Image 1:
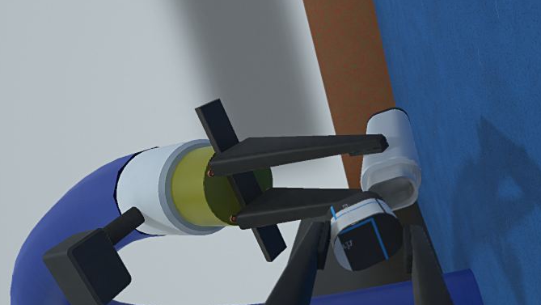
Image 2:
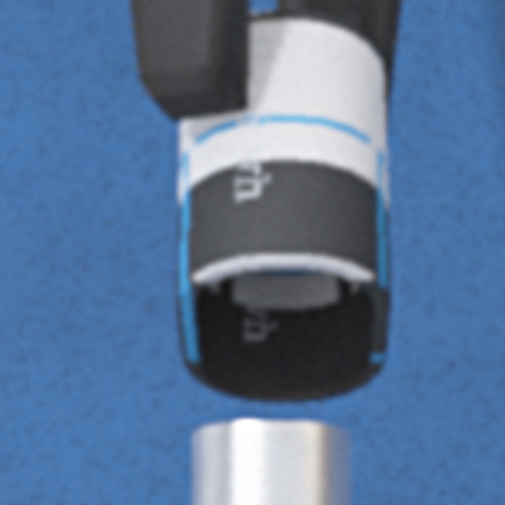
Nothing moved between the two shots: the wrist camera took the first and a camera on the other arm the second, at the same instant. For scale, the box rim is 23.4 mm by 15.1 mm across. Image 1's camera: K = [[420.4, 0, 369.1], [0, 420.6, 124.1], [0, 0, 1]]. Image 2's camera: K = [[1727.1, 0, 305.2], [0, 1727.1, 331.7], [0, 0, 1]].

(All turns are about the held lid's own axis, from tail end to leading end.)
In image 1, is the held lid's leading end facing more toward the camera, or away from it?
Away
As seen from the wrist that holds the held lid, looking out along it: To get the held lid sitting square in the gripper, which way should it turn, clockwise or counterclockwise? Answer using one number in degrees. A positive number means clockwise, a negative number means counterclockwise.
22
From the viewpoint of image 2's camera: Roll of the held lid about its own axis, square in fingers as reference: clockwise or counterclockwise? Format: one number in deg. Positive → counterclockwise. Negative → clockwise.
-22
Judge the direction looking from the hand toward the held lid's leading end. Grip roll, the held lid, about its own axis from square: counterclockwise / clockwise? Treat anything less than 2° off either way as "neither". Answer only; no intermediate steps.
Counterclockwise
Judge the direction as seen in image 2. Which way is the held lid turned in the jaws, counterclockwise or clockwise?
Clockwise
